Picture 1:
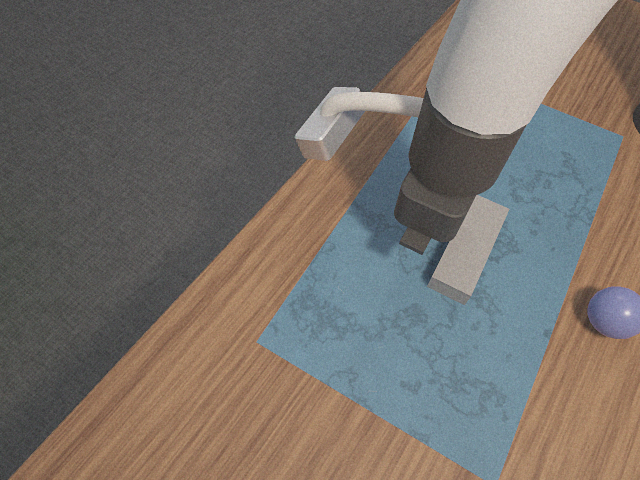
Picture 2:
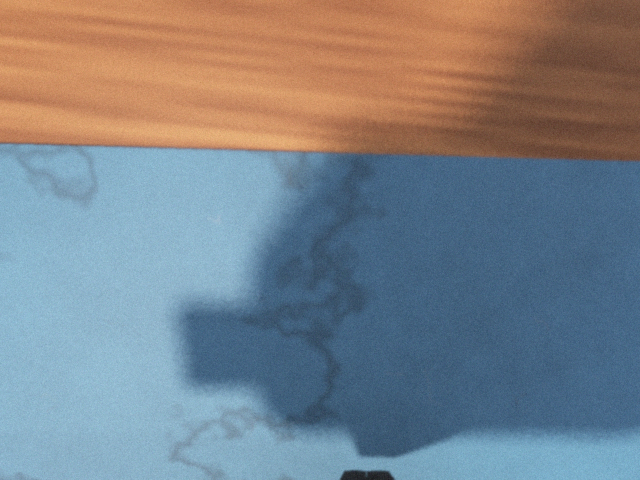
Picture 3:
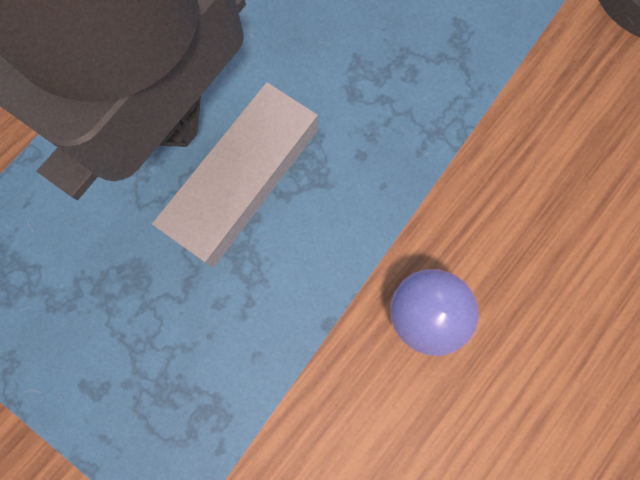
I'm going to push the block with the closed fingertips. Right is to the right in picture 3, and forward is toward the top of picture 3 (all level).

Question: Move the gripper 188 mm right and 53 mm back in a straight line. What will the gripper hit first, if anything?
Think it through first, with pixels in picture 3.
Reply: Path of the gripper's tip: (181, 132) to (510, 222)
Height above the table: 13 mm to 13 mm
After 18 mm, a finger hits the block at (217, 144).
Answer: The block
